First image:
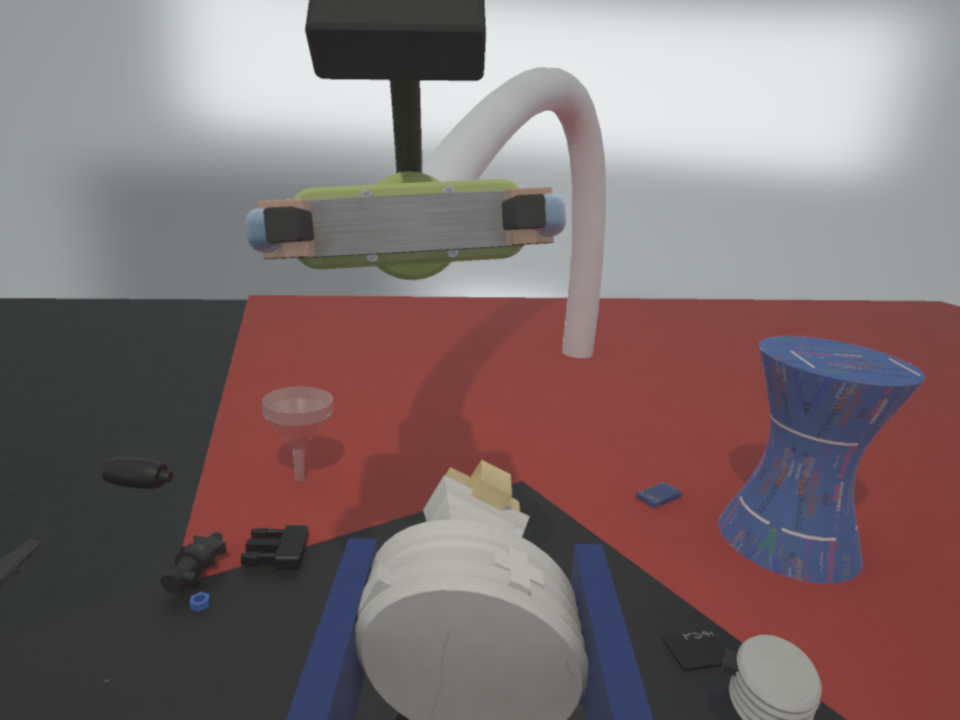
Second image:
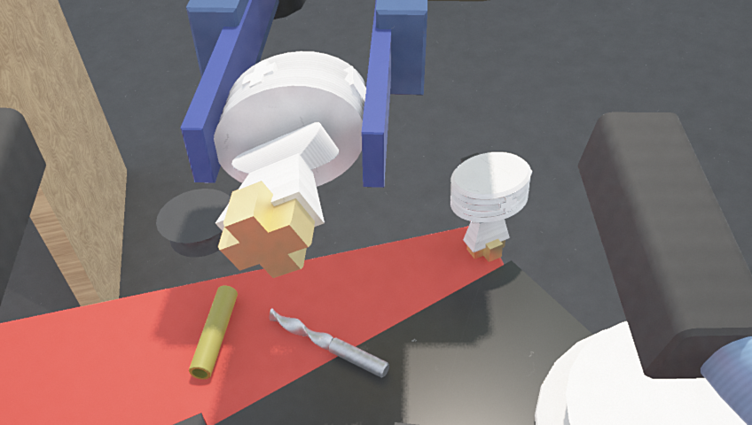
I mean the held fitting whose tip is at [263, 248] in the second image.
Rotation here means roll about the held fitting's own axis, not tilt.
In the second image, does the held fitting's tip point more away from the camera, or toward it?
Toward
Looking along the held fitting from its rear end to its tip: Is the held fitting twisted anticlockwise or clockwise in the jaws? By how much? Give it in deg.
28° clockwise
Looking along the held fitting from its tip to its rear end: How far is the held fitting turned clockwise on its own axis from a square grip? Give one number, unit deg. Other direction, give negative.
-28
